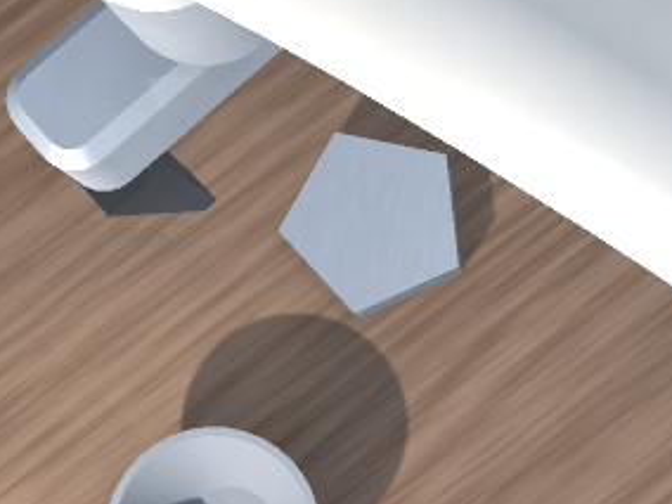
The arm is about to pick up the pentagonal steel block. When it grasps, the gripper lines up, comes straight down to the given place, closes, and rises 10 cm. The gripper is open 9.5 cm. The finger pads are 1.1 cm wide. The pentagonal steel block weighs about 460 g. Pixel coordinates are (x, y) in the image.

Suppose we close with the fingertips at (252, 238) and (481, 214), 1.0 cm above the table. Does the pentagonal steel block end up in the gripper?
Yes.
